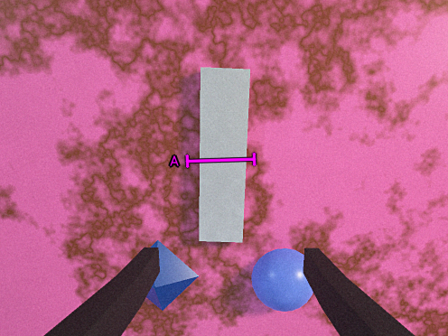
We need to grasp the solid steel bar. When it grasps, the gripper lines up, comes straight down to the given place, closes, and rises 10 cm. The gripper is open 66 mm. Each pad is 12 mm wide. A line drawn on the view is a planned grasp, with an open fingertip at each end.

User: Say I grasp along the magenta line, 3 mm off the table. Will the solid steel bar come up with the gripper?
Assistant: Yes.
